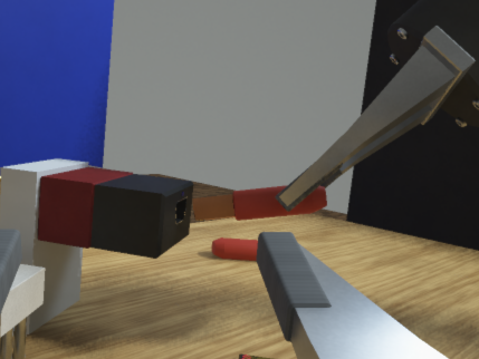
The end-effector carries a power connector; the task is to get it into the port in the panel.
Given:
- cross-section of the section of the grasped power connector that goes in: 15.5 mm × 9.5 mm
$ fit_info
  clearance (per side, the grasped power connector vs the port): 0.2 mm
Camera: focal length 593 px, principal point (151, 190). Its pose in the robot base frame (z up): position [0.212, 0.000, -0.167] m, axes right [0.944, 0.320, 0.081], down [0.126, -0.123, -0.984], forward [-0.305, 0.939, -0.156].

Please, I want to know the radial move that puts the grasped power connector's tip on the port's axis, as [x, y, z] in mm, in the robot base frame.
[0.0, -5.0, -0.3]
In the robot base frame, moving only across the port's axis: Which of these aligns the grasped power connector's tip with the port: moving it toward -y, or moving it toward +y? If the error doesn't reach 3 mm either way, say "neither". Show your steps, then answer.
Move toward the bottom of the picture ≈ 1.3 mm, along [0.00, -0.19, -0.98]
Move away from the viewer ≈ -4.8 mm, along [0.00, 0.98, -0.19]
y: 1.3 × -0.19 + -4.8 × 0.98 = -5.0 mm
Answer: -y
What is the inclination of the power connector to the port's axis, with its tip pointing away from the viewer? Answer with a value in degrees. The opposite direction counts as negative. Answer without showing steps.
-7
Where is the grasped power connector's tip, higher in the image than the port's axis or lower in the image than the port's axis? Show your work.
Tip at (195, 210), port at (180, 210)
Gap along the axis ≈ 5.3 mm
Pushed straight in, it lands at (183, 208)
Its miss has a component of 2.8 px toward the top of the picture
Scale that way ≈ 2.22 px/mm
Offset = 2.8 / 2.22 = 1.3 mm
Answer: Higher
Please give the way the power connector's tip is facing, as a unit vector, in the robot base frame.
[-0.96, -0.17, -0.21]
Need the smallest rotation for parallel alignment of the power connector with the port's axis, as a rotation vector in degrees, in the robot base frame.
[0, 12, -10]
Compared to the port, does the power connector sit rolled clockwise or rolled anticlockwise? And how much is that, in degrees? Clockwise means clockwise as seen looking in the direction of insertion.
Clockwise, 12°
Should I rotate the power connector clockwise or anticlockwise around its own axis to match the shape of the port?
Anticlockwise
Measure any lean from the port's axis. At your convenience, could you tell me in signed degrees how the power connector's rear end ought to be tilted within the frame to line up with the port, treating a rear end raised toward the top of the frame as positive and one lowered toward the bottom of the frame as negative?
-14°
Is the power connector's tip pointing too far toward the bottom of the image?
Yes
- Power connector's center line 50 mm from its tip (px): (309, 198)
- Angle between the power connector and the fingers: 35°
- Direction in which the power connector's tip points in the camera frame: [-0.98, 0.11, 0.17]
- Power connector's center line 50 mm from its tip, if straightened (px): (309, 226)
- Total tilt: 16°
